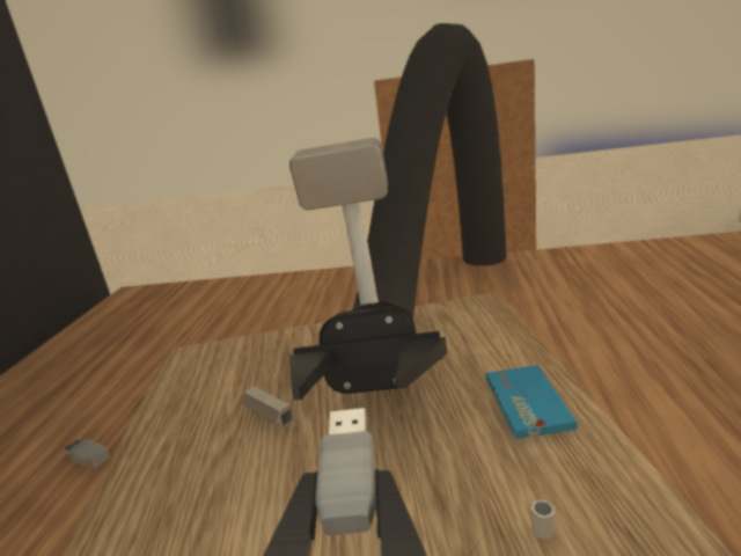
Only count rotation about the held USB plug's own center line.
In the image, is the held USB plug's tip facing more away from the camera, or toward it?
Away
